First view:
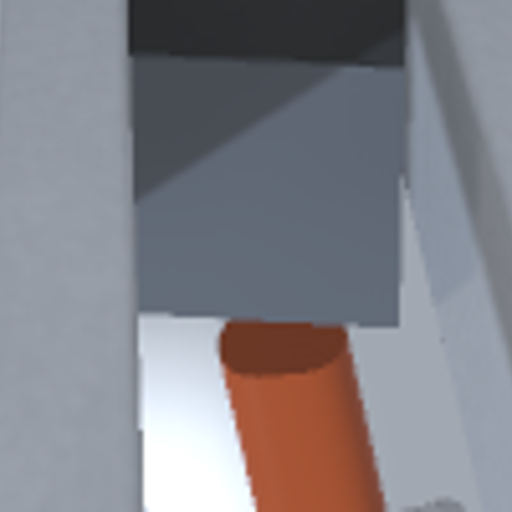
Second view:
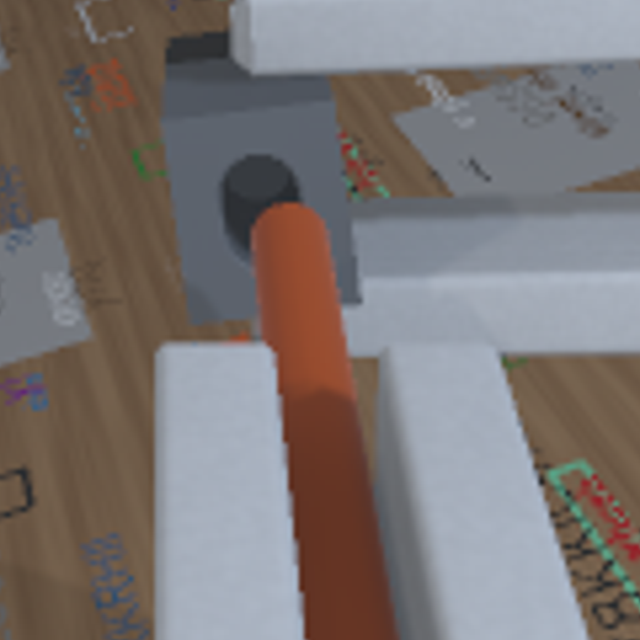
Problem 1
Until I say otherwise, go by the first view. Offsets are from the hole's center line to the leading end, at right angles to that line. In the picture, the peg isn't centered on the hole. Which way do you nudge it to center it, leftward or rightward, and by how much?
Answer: Leftward, 1.2 mm

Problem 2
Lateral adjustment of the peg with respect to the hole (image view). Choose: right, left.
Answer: Left

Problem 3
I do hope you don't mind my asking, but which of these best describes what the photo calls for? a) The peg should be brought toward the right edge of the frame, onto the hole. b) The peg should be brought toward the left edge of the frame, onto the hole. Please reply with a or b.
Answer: b

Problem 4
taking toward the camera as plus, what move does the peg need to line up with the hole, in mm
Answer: -1.5 mm

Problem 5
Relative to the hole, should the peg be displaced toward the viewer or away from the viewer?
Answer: Away from the viewer

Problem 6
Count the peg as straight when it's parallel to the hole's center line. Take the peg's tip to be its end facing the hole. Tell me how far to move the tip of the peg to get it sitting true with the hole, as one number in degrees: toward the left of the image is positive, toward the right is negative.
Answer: -12°

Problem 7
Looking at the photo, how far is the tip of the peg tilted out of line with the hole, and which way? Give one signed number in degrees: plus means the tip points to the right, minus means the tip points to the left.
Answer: -12°
